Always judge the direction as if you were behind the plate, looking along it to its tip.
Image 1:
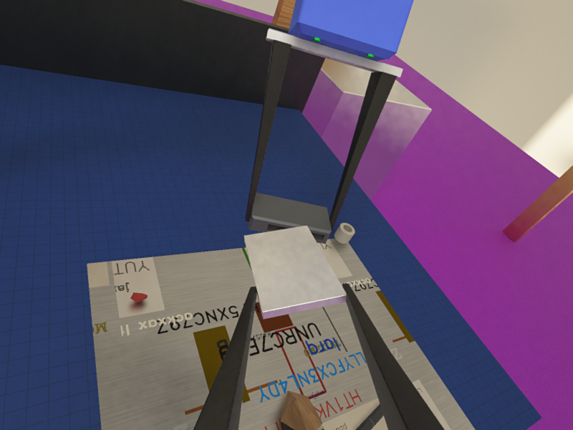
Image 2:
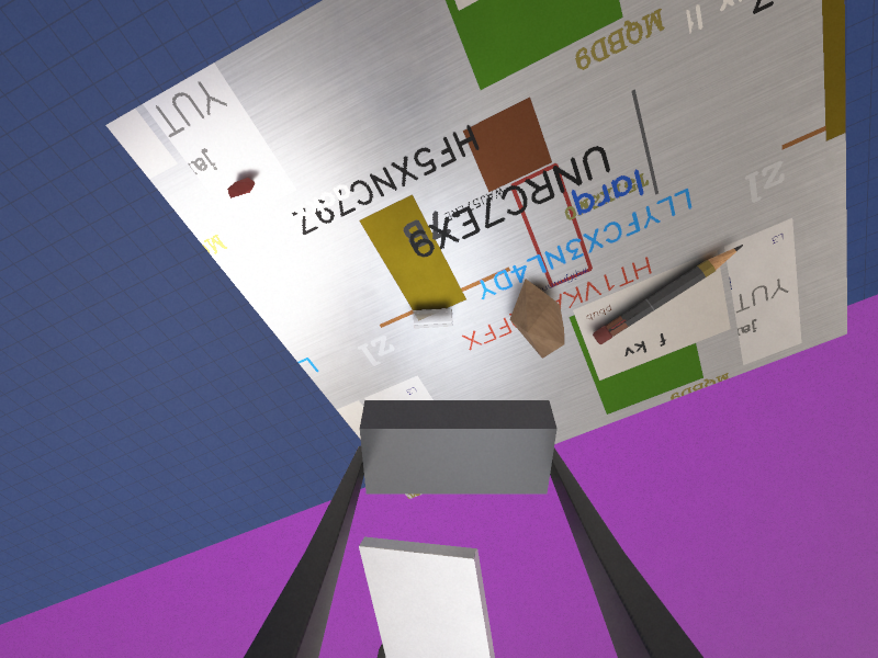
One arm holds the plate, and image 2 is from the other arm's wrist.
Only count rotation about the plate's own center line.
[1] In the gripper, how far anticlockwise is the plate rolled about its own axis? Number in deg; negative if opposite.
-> +1
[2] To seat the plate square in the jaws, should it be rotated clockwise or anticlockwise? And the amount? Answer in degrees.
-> 1° clockwise
